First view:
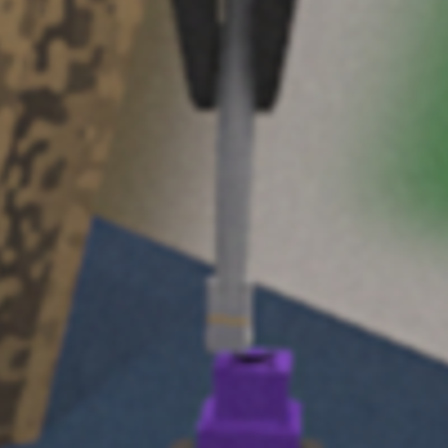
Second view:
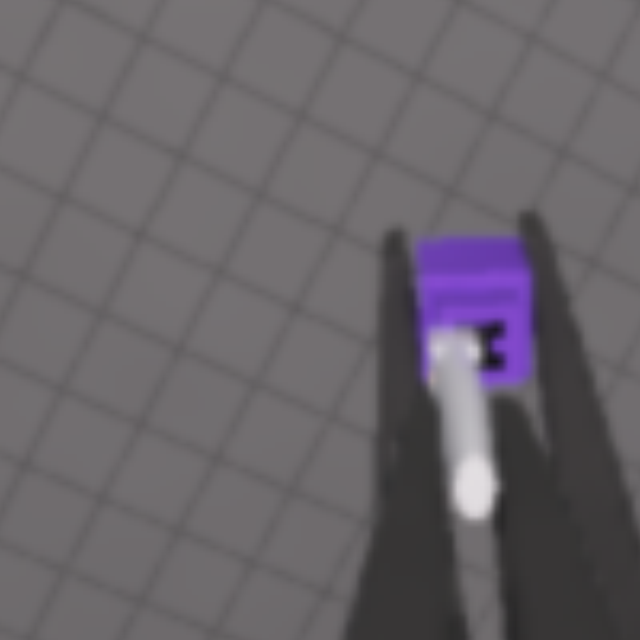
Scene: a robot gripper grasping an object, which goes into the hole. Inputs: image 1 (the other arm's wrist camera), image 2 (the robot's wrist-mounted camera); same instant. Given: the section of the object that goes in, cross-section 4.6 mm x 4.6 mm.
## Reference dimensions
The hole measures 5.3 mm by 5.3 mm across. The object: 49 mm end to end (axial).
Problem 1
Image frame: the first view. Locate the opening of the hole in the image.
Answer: (253, 359)

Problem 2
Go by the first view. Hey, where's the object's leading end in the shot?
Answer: (228, 349)

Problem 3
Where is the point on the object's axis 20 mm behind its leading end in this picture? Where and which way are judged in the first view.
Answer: (234, 177)

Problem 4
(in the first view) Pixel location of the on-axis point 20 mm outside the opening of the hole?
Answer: (259, 189)

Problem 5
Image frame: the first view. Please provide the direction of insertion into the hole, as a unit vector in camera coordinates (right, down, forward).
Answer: [-0.02, 0.97, 0.22]

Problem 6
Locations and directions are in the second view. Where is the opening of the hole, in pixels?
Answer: (480, 346)

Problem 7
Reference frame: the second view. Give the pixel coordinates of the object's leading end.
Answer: (451, 351)

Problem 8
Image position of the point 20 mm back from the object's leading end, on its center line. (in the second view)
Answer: (459, 398)

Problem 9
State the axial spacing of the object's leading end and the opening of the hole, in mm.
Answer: 1

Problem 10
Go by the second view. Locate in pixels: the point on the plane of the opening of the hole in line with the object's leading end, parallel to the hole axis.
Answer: (451, 348)

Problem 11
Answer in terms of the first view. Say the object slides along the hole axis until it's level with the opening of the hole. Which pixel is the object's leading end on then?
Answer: (228, 358)

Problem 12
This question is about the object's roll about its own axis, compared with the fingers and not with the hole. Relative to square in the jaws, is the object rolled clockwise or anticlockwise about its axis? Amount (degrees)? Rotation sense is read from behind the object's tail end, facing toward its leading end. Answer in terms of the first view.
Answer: Unclear from this view: somewhere between 13° clockwise and 23° anticlockwise. I'd look again from closer, or from another side.

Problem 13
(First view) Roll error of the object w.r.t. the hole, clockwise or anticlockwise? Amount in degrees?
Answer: Hard to tell from this view: probably between 23° clockwise and 12° anticlockwise. I'd look again from closer, or from another side.

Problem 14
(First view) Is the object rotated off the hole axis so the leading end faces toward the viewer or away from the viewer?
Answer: toward

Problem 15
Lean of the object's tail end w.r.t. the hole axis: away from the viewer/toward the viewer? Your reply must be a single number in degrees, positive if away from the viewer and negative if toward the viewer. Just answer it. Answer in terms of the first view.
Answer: 5

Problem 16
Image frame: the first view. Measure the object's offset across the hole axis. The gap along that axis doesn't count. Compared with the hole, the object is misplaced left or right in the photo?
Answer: Left

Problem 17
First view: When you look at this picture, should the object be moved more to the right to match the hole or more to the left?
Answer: right

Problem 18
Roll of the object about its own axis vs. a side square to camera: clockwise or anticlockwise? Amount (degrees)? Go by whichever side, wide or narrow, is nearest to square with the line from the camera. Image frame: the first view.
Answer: Hard to tell from this view: probably between 23° clockwise and 29° anticlockwise. I'd look again from closer, or from another side.
